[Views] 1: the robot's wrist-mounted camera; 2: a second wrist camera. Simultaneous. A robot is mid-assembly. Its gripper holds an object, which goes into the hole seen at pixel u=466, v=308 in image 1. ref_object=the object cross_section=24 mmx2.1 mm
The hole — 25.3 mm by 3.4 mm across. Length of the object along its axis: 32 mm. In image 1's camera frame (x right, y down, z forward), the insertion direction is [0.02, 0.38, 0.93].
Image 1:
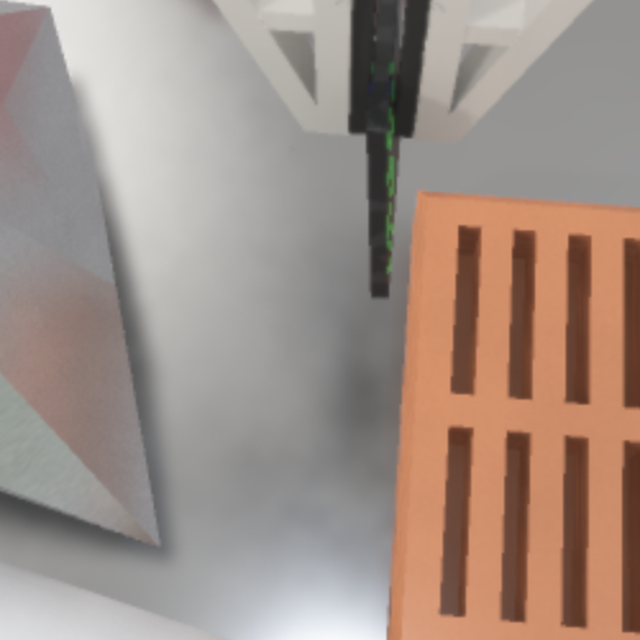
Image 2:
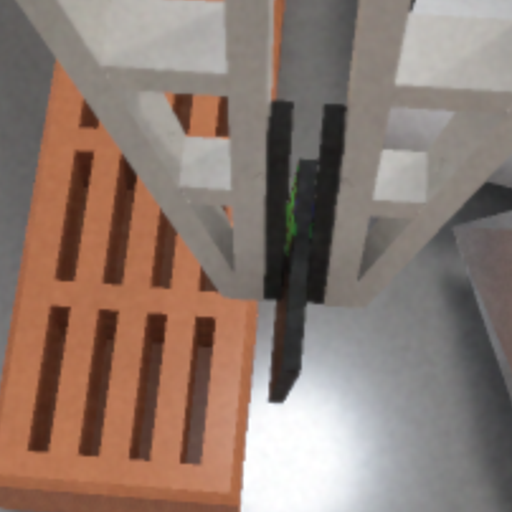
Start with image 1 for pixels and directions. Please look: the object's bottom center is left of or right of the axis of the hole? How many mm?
12.8 mm left
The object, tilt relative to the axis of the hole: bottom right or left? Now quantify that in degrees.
5 degrees right
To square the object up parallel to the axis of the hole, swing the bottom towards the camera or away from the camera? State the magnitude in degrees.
13 degrees away
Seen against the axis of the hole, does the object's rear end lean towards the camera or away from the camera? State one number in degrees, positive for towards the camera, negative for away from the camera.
-13
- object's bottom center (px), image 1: (386, 215)
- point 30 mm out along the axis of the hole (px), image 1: (488, 237)
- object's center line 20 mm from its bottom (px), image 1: (385, 112)
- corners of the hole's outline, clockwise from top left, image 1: (458, 225), (481, 227), (474, 395), (450, 393)
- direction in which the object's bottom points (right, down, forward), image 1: [0.05, 0.59, 0.80]
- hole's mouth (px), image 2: (198, 388)
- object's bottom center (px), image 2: (282, 315)
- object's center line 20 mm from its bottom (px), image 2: (292, 286)
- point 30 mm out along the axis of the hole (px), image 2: (189, 311)
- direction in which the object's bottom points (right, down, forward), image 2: [-0.01, 0.16, 0.99]
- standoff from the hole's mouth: 32.7 mm
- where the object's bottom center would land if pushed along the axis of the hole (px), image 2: (277, 400)
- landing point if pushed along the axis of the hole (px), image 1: (378, 294)
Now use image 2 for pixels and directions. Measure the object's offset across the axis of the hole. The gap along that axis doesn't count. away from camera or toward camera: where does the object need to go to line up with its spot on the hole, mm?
away from camera, 2.3 mm
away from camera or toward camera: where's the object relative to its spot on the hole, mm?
toward camera, 2.3 mm
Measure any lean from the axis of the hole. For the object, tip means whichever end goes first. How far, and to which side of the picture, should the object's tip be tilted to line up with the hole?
2° to the right
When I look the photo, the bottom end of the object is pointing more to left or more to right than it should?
left
